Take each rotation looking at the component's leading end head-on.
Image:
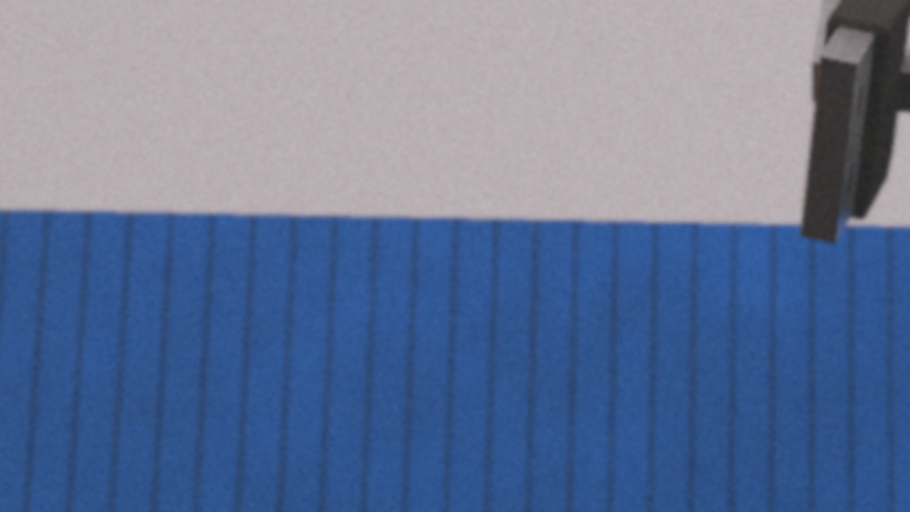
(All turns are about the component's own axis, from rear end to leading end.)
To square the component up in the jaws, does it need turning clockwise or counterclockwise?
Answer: Counterclockwise
